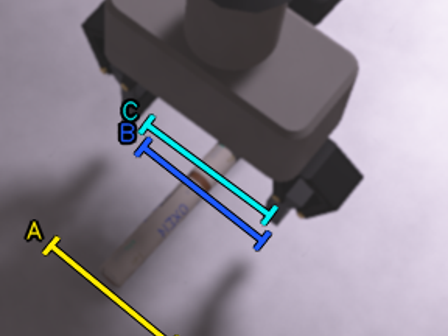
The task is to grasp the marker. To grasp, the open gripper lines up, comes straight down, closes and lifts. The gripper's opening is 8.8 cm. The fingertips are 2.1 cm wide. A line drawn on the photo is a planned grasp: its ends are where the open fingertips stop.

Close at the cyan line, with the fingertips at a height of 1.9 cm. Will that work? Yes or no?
No
